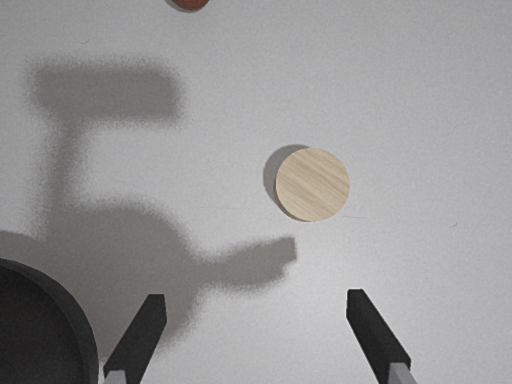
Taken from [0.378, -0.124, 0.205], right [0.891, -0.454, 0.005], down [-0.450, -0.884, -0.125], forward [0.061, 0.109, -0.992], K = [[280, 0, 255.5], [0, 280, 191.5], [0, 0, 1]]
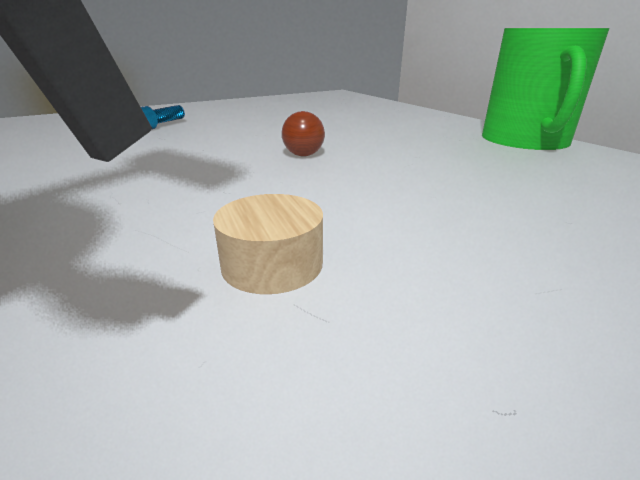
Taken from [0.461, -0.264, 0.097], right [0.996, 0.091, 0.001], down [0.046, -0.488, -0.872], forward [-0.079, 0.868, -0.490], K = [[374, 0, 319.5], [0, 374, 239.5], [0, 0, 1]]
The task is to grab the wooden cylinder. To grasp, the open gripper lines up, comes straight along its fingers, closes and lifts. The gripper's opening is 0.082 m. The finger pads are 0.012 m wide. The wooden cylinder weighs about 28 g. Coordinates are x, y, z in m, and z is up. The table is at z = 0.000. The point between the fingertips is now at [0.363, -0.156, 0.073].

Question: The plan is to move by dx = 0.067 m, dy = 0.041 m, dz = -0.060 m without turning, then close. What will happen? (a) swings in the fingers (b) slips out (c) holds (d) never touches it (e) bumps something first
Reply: c
